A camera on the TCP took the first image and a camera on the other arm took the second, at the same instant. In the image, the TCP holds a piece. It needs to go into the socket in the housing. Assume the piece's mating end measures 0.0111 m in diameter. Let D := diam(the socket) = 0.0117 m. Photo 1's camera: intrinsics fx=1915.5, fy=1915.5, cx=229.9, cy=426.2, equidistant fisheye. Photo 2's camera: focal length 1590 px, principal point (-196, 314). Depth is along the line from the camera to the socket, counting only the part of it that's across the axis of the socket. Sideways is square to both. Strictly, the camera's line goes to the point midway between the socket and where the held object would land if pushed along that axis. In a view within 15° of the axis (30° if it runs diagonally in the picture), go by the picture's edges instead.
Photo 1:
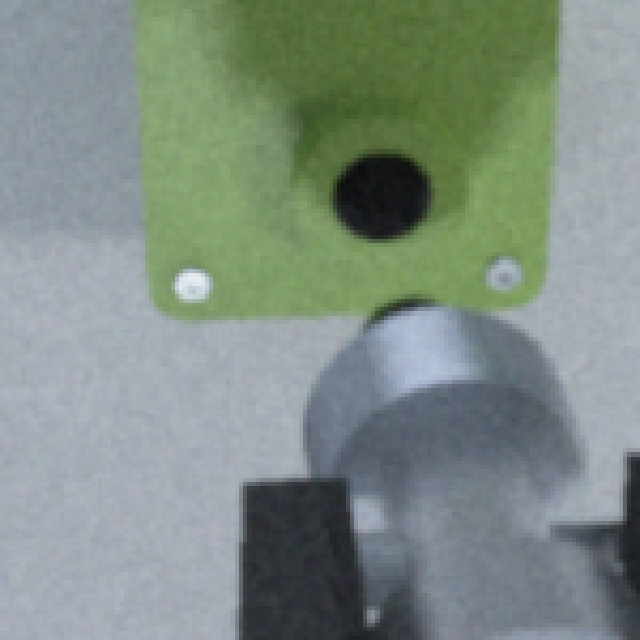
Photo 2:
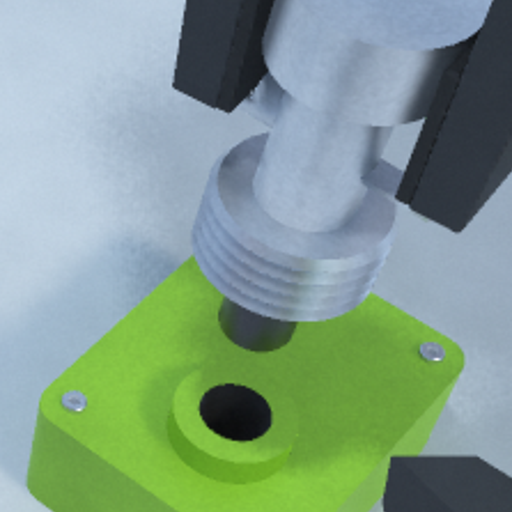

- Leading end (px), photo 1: (408, 342)
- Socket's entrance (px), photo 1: (382, 197)
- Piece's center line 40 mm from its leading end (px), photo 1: (478, 567)
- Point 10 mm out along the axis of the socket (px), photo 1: (391, 235)
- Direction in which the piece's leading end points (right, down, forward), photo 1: [-0.07, -0.52, 0.85]
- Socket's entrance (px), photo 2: (235, 412)
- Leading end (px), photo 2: (255, 324)
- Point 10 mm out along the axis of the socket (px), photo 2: (248, 373)
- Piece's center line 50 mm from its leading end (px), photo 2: (353, 71)
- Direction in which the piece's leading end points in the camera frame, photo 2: [-0.02, 0.63, 0.78]
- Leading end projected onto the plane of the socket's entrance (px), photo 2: (221, 429)
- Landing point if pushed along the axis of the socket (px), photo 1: (383, 232)
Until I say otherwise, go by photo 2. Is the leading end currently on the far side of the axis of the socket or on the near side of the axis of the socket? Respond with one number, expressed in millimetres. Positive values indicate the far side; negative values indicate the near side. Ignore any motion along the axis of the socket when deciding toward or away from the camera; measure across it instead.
-4.3
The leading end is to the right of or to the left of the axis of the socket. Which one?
Left
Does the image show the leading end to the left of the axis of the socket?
Yes
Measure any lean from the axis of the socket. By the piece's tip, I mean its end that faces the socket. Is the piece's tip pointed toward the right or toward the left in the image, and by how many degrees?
Toward the left, 2.2°
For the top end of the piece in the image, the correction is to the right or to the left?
left
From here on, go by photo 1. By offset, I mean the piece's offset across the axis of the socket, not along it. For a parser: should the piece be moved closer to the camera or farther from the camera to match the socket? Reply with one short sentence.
It should be moved closer to the camera.
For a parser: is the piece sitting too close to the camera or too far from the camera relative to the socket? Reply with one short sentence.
It is too far from the camera.
